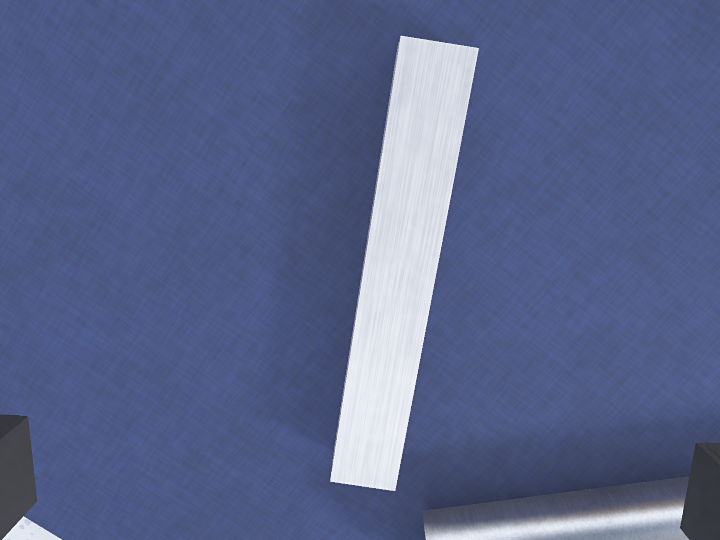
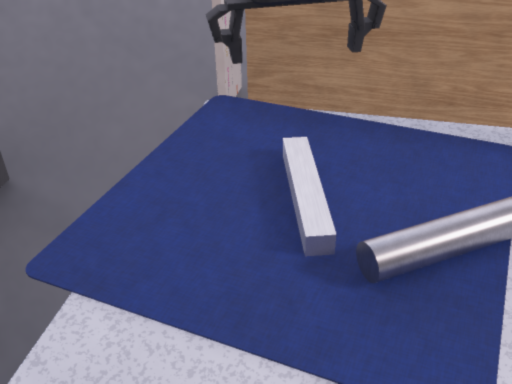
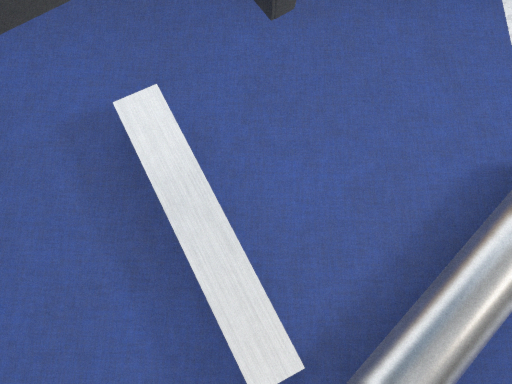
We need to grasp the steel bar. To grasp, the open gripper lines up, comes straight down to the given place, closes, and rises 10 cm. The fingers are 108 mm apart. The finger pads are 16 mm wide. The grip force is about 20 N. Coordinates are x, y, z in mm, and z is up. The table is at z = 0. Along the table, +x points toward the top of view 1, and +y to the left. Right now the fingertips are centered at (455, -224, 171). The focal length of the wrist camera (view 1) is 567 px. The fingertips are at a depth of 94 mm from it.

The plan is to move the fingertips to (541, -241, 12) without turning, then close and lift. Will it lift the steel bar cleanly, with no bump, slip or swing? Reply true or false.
false

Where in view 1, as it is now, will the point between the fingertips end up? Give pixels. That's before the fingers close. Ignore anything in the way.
(407, 56)

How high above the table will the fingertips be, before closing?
12 mm

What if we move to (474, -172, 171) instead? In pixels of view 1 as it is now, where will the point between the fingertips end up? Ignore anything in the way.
(33, 362)

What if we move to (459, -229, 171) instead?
(387, 449)

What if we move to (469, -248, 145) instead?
(476, 338)

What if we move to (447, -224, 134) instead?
(361, 411)
